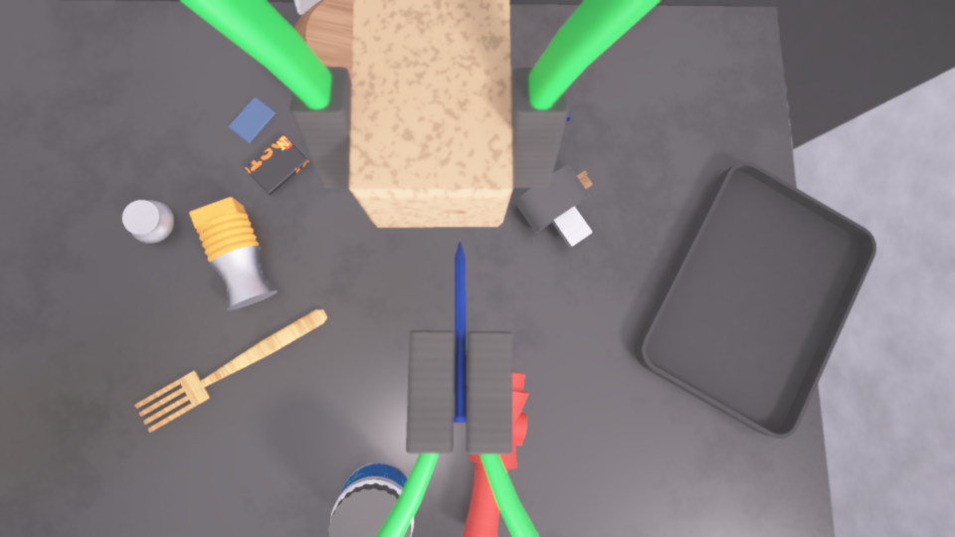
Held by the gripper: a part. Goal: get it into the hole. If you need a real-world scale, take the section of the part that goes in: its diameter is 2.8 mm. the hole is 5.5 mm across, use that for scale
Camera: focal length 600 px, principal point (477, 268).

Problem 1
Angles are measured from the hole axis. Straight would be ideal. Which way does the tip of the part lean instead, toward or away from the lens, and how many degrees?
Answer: Away from the lens, 8°

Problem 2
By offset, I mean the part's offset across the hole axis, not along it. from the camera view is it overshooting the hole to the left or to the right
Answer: to the right

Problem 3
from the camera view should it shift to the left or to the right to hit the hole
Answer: to the left

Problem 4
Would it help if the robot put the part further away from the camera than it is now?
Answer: No

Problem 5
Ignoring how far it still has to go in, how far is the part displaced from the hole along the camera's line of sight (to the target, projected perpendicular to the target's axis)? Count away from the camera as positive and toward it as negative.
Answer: +18.3 mm

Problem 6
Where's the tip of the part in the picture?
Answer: (459, 241)

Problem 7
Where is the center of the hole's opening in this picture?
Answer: (453, 213)

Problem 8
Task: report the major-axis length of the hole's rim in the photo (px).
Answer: 25

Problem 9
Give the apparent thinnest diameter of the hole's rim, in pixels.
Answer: 6

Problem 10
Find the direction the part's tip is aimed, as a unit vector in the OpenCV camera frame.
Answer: [-0.01, -0.96, 0.27]

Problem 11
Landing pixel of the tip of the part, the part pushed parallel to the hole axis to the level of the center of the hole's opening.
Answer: (459, 230)
